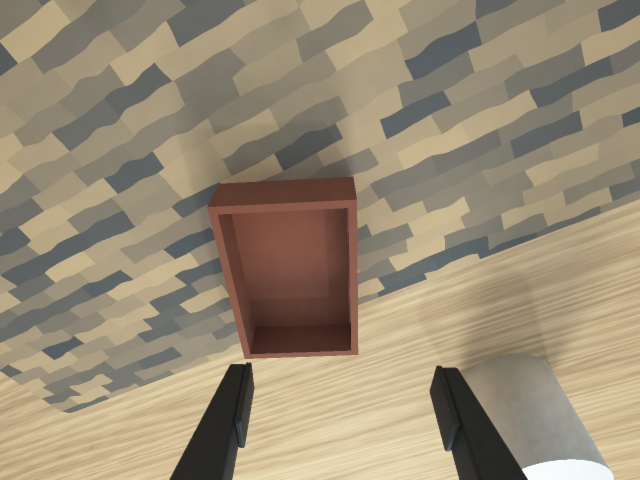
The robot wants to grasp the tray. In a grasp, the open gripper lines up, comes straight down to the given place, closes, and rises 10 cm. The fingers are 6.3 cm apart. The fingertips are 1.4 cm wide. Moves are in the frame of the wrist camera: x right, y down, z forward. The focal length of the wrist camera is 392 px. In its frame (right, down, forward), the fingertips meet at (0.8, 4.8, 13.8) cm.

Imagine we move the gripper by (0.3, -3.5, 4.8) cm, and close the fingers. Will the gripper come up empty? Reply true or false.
true

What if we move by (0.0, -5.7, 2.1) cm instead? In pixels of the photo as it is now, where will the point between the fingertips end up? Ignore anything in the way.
(339, 217)
